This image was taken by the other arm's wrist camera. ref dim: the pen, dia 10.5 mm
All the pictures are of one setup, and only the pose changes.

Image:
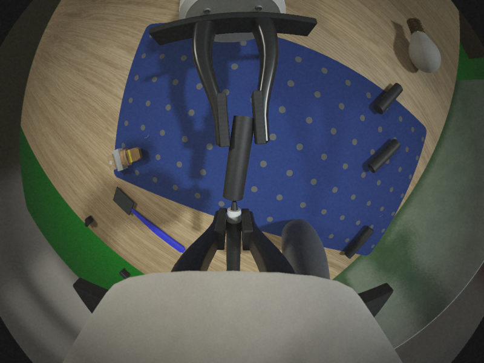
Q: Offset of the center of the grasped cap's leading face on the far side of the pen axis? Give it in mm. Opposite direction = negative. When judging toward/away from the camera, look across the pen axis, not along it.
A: 1.8
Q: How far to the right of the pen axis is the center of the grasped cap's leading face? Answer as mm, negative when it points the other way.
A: -1.1
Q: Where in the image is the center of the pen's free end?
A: [234, 201]

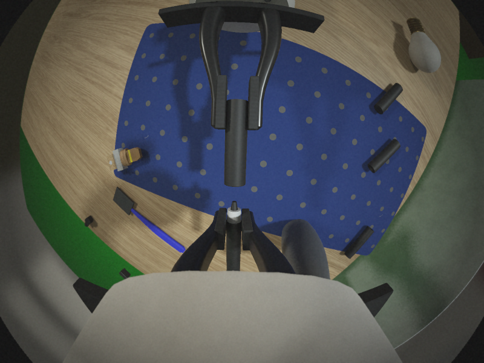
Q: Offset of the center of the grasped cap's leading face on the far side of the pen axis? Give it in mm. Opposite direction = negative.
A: 0.0
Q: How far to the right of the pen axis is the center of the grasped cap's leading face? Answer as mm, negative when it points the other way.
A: 0.0
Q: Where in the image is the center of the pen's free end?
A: [234, 201]
